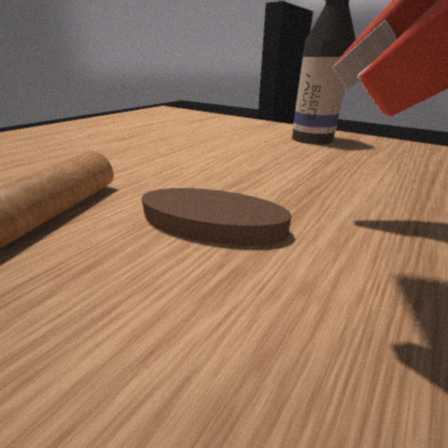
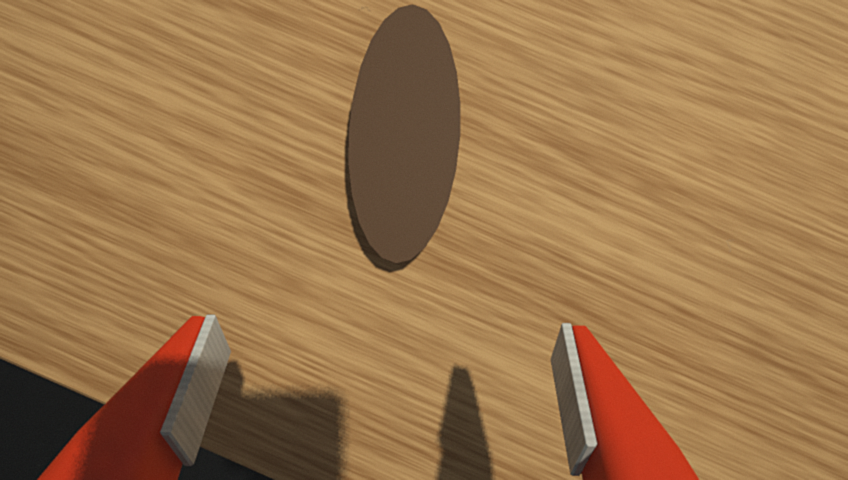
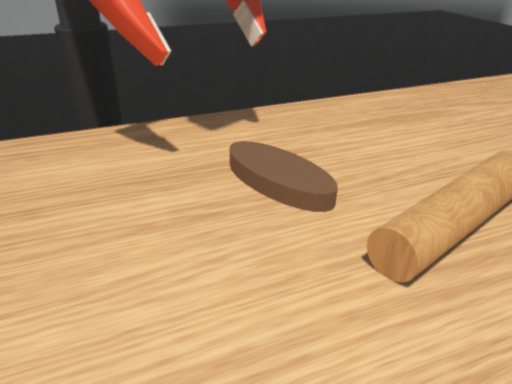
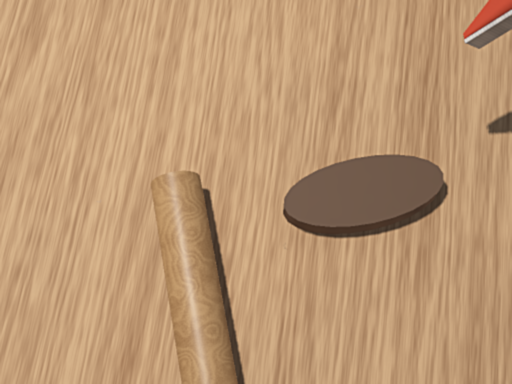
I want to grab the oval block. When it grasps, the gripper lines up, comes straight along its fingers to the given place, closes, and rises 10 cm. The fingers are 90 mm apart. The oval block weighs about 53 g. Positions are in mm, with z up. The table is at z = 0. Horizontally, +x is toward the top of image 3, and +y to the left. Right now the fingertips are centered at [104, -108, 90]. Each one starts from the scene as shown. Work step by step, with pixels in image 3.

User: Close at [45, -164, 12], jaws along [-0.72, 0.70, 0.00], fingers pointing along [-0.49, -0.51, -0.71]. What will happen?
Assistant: Open fingertips: [243, 196] and [322, 155]
Their height above the table: 12 mm
Way in: clear.
The fingers overlap it by 13 mm from their tips.
Width at the pads: 46 mm
Once gripped, the pads press on it head-on.
Weight: about 53 g
Center of mass: [279, 173]
The pads can hold that.
Answer: It's held firmly, and lifts cleanly.

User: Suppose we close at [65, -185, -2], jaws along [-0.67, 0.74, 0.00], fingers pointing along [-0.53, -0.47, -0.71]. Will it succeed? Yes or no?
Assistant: Open fingertips: [270, 196] and [345, 161]
Their height above the table: -2 mm
Way in: a finger hits the oval block at [243, 163].
Answer: No

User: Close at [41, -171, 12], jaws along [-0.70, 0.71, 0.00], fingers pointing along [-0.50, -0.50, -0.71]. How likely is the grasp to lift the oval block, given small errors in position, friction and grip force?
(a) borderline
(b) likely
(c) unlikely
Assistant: Open fingertips: [254, 198] and [333, 158]
Their height above the table: 12 mm
Way in: clear.
The fingers overlap it by 13 mm from their tips.
Width at the pads: 45 mm
Once gripped, the pads press on it about 5° from head-on.
Weight: about 53 g
Center of mass: [279, 173]
The pads can hold that.
Answer: b

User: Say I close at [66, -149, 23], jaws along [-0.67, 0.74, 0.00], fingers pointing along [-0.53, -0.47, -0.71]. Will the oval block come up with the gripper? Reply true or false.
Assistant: Open fingertips: [221, 166] and [305, 134]
Their height above the table: 23 mm
Way in: clear.
Between the pads: nothing. They close 2 mm short of it.
Answer: false

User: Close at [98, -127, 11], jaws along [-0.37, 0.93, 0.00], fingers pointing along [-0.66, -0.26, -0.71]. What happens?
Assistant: Open fingertips: [189, 153] and [288, 138]
Their height above the table: 11 mm
Way in: clear.
The fingers overlap it by 2 mm from their tips.
They meet a corner or a slope.
That's too steep for friction to hold.
Answer: It slips out as the fingers close.

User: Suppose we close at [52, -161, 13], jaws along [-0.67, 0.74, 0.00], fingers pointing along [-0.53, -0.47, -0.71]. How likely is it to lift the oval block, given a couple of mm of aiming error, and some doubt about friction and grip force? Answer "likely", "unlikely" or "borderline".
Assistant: Open fingertips: [237, 187] and [320, 151]
Their height above the table: 13 mm
Way in: clear.
The fingers overlap it by 11 mm from their tips.
Width at the pads: 45 mm
Once gripped, the pads press on it head-on.
Weight: about 53 g
Center of mass: [279, 173]
The pads can hold that.
Answer: likely
